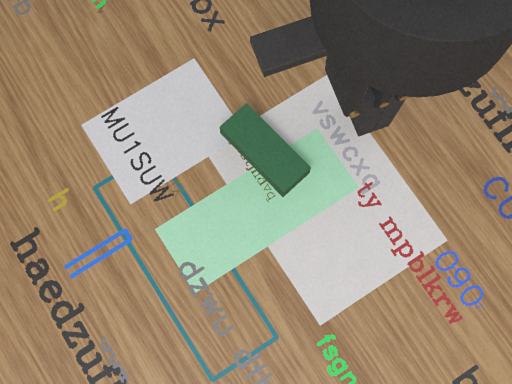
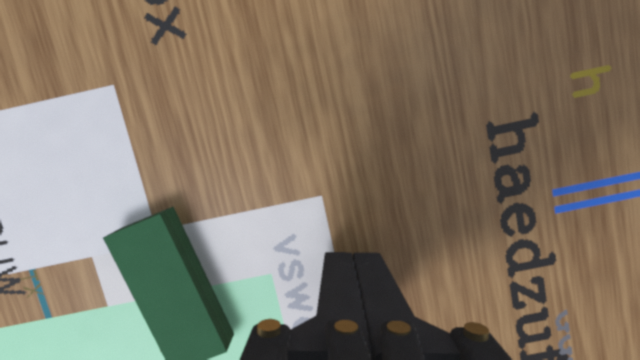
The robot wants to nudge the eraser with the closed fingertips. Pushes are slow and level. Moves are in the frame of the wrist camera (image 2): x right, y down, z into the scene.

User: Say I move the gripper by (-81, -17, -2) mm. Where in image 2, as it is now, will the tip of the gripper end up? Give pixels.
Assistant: (105, 235)

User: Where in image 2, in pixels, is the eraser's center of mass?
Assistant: (172, 288)

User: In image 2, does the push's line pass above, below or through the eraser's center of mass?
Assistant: Above it

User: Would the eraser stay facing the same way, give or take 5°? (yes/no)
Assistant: no

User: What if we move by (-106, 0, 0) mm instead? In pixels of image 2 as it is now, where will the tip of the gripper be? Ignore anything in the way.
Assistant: (32, 286)

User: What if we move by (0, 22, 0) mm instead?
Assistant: (351, 353)
